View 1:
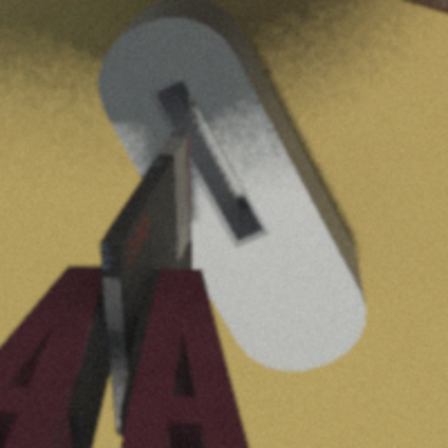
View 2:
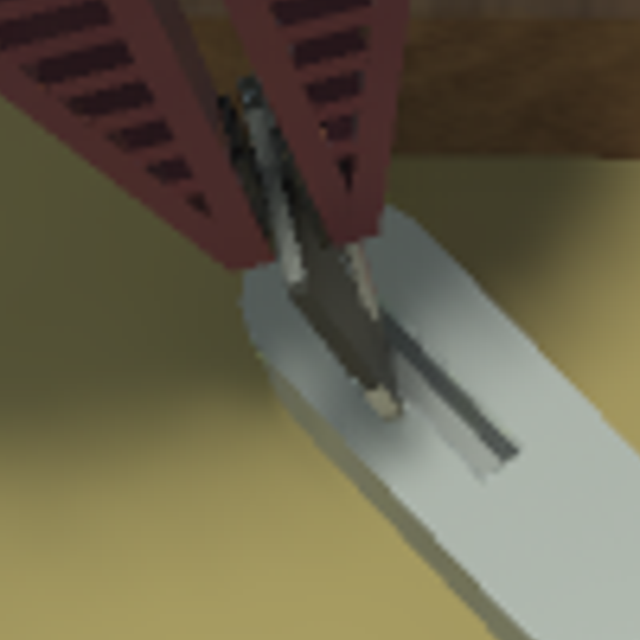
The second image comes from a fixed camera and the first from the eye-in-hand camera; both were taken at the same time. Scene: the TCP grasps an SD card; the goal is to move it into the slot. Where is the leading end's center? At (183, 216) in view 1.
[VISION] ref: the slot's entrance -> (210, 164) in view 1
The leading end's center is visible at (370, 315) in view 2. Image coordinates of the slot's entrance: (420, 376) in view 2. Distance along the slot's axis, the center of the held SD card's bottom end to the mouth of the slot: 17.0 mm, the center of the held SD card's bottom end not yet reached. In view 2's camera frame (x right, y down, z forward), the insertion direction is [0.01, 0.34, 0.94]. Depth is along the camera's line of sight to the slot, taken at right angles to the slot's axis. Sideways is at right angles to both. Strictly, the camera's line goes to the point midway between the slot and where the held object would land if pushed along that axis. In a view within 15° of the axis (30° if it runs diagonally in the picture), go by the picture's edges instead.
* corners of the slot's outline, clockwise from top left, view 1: (155, 94), (182, 81), (263, 231), (237, 243)
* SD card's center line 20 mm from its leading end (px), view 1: (146, 290)
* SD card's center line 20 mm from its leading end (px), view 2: (310, 235)
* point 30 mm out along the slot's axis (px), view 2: (365, 243)
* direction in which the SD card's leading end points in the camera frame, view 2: [0.11, 0.29, 0.95]
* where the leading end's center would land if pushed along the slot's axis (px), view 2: (401, 389)
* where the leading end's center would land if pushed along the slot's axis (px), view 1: (195, 170)

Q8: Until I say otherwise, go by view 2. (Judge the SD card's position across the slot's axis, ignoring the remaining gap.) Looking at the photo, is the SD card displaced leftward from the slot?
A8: Yes

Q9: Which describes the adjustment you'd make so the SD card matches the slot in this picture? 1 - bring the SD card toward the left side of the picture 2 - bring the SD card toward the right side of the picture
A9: 2

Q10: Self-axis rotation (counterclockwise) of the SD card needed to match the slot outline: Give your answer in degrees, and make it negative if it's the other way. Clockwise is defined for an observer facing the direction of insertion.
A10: +26

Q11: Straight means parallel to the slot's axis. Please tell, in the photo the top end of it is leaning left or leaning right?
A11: left

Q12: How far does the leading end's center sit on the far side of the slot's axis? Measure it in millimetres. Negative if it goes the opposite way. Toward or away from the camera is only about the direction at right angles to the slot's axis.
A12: -0.6

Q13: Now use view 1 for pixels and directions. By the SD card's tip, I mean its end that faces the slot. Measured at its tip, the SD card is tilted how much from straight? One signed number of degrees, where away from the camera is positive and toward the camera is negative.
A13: -3°

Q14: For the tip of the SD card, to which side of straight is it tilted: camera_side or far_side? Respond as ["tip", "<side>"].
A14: ["tip", "camera_side"]

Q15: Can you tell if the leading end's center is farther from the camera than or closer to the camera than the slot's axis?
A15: farther

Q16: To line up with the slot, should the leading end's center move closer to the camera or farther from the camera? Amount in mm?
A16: 1.3 mm closer
